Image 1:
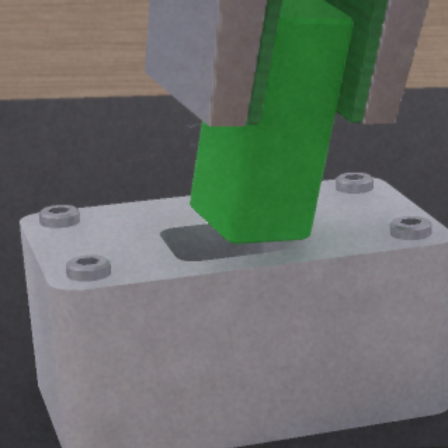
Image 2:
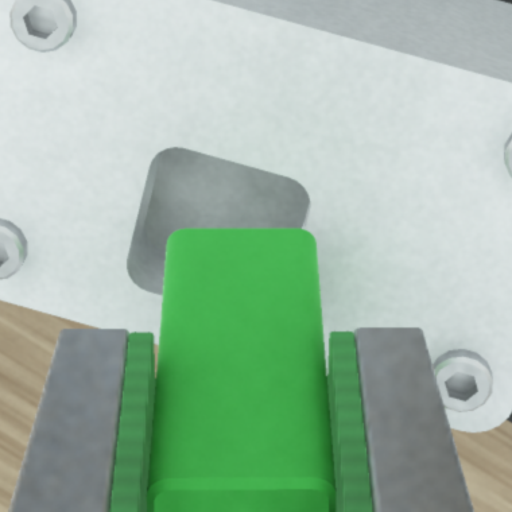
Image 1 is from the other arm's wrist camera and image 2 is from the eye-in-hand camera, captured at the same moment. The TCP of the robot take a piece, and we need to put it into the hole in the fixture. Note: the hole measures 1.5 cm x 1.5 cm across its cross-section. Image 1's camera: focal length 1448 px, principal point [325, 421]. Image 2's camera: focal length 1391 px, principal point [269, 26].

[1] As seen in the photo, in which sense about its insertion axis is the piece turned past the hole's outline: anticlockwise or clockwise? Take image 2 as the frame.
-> anticlockwise

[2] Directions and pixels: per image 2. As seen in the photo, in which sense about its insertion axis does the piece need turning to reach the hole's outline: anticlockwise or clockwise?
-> clockwise

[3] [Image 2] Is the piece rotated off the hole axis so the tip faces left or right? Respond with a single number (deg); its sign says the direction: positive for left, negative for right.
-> 10

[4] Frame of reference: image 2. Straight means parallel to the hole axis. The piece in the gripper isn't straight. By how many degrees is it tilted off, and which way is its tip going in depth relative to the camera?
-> 8°, tip toward the camera

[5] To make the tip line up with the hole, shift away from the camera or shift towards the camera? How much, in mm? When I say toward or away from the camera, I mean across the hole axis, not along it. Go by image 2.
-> towards, 2.5 mm

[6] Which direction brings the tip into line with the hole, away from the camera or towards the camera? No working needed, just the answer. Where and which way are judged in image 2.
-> towards
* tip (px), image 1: [249, 222]
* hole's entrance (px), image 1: [221, 239]
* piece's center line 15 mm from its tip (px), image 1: [268, 116]
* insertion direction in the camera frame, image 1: [0.02, 0.90, 0.43]
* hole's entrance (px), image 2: [217, 235]
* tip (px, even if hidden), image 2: [241, 284]
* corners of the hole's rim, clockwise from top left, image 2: [155, 140], [317, 185], [276, 328], [120, 284]
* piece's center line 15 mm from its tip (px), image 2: [241, 402]
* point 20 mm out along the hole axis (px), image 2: [177, 349]
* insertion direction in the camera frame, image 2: [0.12, -0.30, 0.95]
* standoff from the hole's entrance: 2.8 mm
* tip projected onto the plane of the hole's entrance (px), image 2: [245, 270]
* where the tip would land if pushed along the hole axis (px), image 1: [250, 242]
